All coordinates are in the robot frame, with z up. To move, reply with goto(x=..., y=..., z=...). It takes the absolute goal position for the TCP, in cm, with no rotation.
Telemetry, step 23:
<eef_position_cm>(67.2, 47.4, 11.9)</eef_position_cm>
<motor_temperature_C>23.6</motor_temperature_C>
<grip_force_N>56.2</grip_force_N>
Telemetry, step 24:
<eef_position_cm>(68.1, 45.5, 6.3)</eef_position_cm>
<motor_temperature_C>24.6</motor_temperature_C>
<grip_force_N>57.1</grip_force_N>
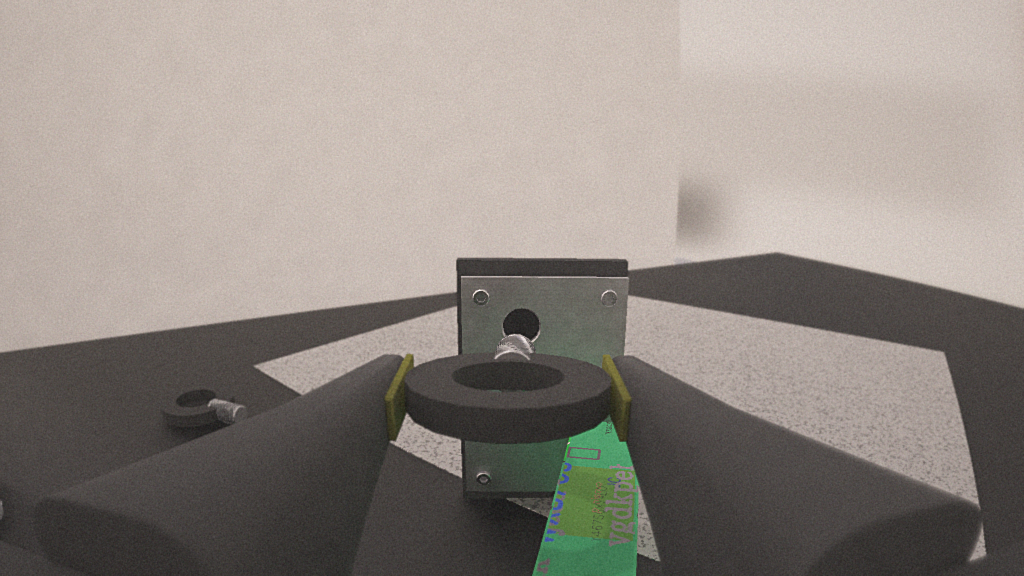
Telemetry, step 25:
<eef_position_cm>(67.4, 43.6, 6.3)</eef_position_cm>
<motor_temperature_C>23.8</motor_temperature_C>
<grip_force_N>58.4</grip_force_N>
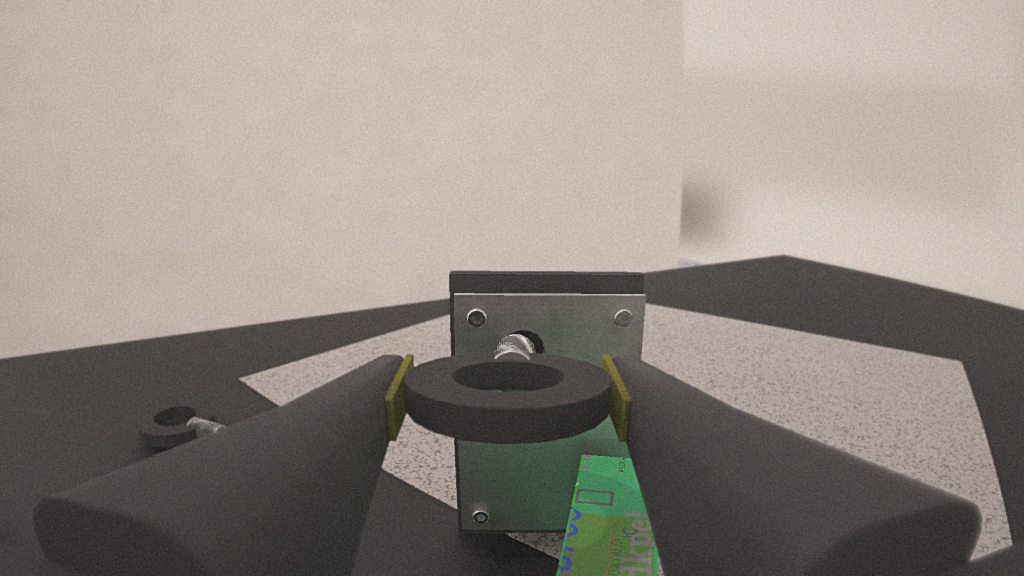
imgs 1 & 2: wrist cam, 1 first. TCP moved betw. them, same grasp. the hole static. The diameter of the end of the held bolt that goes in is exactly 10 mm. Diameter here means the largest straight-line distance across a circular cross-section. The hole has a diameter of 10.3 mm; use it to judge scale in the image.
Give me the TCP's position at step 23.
(67.2, 47.4, 11.9)
